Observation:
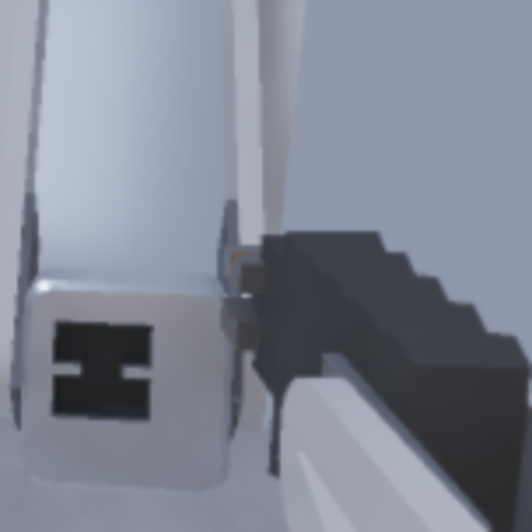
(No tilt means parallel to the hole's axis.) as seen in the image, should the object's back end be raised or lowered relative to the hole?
it should be raised.
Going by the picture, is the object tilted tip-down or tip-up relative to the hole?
tip-up
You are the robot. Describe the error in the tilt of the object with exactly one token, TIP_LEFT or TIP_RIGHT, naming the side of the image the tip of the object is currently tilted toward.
TIP_LEFT
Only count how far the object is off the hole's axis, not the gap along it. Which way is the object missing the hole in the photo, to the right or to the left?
It's missing it to the right.
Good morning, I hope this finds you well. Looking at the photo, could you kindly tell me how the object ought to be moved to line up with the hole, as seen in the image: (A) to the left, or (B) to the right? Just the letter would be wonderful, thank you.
A
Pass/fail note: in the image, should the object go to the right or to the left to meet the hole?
To the left
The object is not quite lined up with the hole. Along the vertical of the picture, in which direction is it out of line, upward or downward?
Upward
